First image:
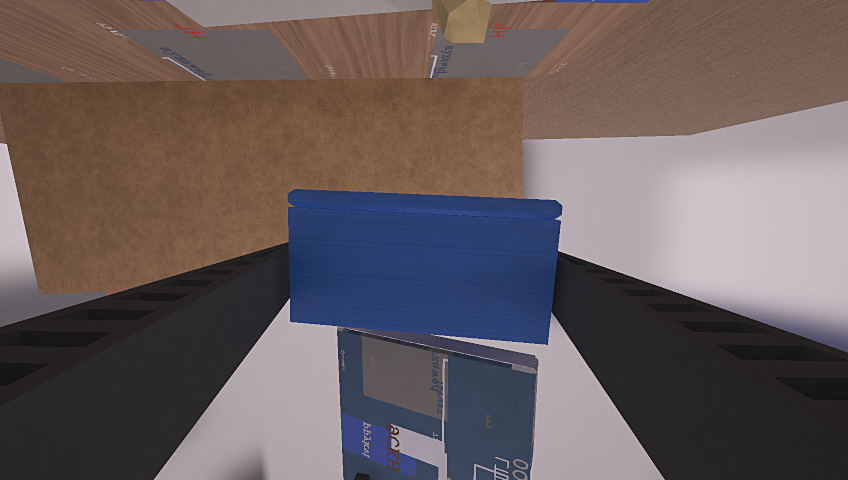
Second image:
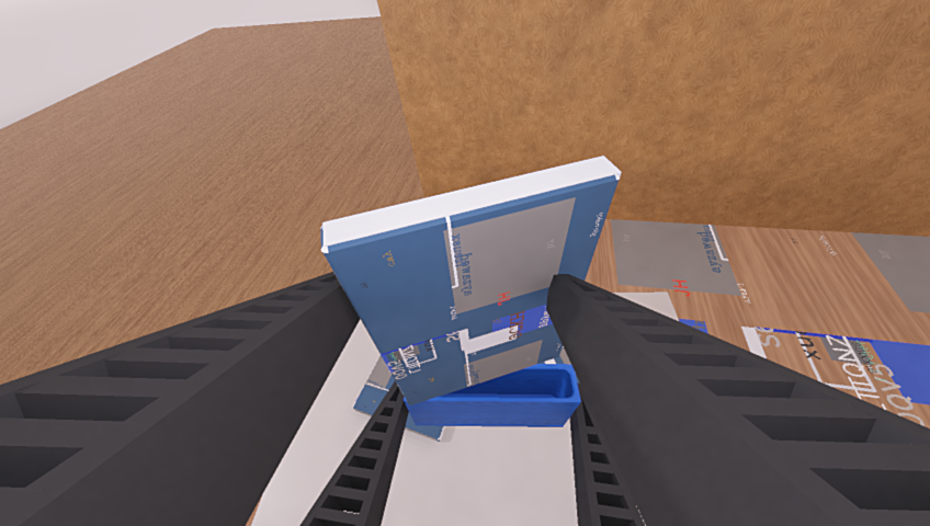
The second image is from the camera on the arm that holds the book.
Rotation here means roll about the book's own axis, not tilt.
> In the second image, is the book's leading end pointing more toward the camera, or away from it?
Away

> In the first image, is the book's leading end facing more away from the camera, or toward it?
Toward

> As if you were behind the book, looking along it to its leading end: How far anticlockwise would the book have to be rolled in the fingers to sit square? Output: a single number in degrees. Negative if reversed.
-18
